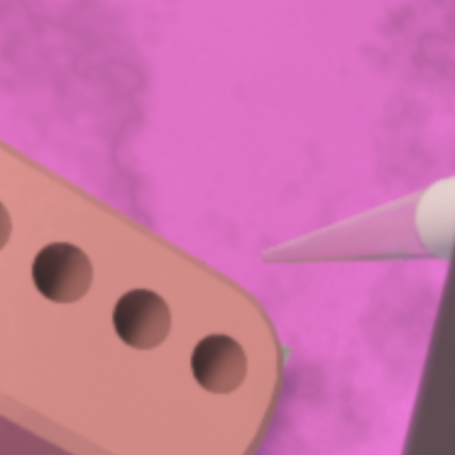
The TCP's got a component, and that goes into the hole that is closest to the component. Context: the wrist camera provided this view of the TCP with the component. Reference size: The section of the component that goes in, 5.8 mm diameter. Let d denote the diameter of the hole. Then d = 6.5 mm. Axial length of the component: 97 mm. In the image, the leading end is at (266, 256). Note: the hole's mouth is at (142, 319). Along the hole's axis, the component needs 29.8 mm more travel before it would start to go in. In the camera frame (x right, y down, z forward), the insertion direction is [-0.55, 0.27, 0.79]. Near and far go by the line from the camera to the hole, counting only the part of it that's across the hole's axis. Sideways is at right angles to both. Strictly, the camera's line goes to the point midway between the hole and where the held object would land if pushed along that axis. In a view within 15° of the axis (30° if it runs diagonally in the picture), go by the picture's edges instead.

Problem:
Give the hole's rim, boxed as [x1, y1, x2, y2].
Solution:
[112, 288, 171, 349]

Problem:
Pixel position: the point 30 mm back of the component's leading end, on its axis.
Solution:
(407, 229)

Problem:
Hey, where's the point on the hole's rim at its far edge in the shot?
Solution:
(168, 306)

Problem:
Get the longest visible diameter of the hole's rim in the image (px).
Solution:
62 px

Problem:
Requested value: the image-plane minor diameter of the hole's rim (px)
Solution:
58 px

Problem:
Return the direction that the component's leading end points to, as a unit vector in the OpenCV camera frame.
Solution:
[-0.49, 0.13, 0.86]

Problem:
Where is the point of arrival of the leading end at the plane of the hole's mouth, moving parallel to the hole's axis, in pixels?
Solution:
(142, 319)

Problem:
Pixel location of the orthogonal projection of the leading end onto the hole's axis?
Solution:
(266, 256)

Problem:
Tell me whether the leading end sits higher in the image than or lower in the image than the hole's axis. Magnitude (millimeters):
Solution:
0.0 mm

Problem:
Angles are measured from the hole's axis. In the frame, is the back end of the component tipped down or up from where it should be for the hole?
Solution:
down

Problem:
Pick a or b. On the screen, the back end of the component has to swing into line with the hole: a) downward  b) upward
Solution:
b

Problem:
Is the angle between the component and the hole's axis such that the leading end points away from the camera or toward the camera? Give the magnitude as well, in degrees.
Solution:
away, 8°

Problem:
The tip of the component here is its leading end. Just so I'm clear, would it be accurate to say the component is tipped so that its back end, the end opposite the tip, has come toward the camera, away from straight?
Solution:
Yes
